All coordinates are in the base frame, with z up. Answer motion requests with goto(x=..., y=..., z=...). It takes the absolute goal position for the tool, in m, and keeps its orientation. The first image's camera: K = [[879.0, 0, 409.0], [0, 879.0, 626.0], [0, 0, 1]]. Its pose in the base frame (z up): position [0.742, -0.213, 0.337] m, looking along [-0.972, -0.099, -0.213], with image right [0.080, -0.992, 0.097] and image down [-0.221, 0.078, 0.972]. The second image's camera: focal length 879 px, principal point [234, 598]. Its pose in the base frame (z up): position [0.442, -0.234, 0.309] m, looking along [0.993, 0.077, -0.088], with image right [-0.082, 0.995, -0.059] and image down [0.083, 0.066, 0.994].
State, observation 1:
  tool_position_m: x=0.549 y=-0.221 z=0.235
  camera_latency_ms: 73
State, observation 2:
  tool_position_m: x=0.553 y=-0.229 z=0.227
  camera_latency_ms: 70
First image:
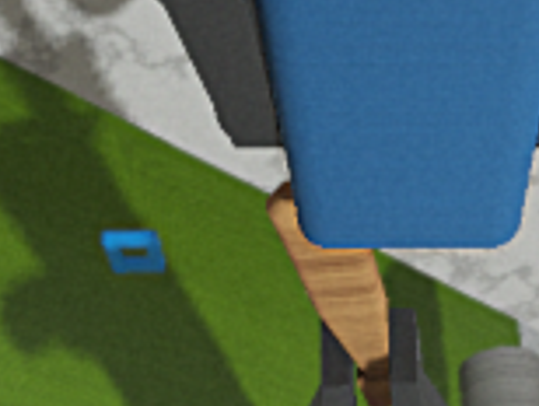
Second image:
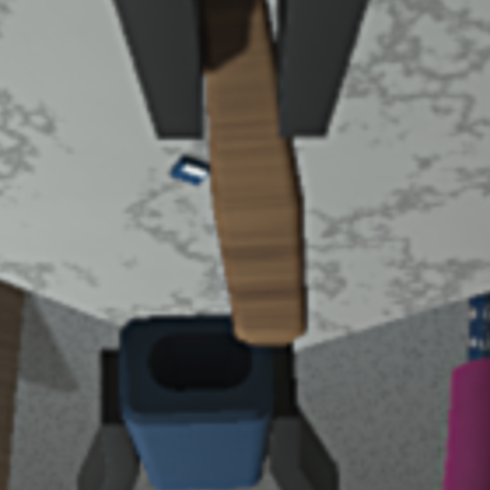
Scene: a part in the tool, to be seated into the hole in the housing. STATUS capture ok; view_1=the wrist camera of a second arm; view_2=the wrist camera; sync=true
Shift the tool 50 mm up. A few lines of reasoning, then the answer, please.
Now at x=0.553 y=-0.229 z=0.227
Move by x=0.000 y=0.000 z=0.050
x: 0.553 + 0.000 = 0.553
y: -0.229 + 0.000 = -0.229
z: 0.227 + 0.050 = 0.277
Answer: goto(x=0.553, y=-0.229, z=0.277)
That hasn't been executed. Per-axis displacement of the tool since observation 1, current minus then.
x=0.004 y=-0.008 z=-0.008
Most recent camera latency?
70 ms
